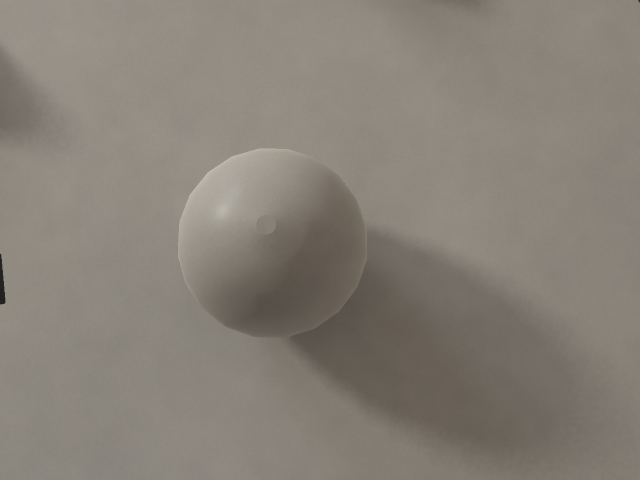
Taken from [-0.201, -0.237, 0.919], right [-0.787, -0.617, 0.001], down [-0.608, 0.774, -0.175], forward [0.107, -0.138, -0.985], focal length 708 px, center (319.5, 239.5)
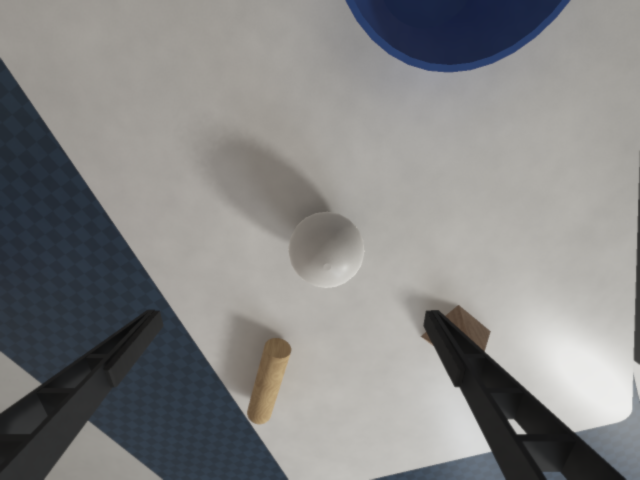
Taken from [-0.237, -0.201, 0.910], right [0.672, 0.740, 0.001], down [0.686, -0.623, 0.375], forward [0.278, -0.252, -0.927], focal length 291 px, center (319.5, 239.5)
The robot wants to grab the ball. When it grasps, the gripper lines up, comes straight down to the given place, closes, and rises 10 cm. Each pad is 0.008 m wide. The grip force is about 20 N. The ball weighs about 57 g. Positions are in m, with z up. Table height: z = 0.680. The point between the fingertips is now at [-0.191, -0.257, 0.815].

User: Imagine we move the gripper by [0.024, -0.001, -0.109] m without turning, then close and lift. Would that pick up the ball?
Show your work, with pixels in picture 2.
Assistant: Open fingertips: [258, 249] and [393, 249]
Their height above the table: 0.026 m
Way in: clear.
The fingers overlap it by 0.031 m from their tips.
Width at the pads: 0.057 m
Once gripped, the pads press on it head-on.
Weight: about 57 g
Center of mass: [326, 249], 0.001 m horizontally from the middle of where it's gripped
The pads can hold that.
Answer: Yes
